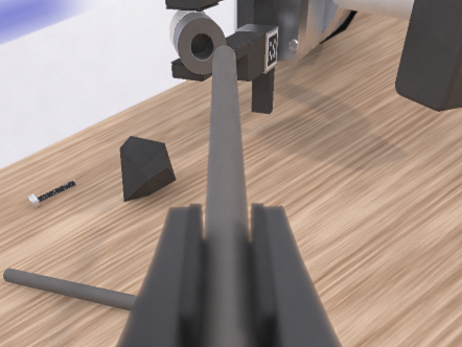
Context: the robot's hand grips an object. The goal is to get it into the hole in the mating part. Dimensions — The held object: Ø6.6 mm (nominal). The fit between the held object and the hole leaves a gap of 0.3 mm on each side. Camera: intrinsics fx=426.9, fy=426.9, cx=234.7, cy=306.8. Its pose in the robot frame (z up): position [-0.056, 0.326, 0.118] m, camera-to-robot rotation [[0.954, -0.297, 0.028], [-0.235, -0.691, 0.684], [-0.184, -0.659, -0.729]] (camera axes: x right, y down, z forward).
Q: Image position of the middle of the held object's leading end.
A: [224, 58]
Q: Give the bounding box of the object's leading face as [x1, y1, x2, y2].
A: [213, 45, 235, 70]
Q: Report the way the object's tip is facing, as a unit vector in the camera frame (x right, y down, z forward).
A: [-0.02, -0.71, 0.71]
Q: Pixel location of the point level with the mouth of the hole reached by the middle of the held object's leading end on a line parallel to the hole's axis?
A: [212, 44]
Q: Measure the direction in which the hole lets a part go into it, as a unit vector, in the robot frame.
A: [0.00, 1.00, -0.05]
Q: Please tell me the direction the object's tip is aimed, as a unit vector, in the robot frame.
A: [0.21, 0.98, -0.05]
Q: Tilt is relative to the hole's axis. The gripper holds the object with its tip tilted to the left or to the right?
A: The tip is tilted to the right.
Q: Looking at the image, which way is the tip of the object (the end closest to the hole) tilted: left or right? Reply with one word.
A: right
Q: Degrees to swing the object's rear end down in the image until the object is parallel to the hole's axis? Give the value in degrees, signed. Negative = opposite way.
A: -2
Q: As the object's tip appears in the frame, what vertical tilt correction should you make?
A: Tip tilted down
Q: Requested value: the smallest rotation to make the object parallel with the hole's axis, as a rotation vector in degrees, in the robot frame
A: [0, 1, 12]
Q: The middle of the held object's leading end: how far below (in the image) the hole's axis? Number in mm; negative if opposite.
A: -0.6
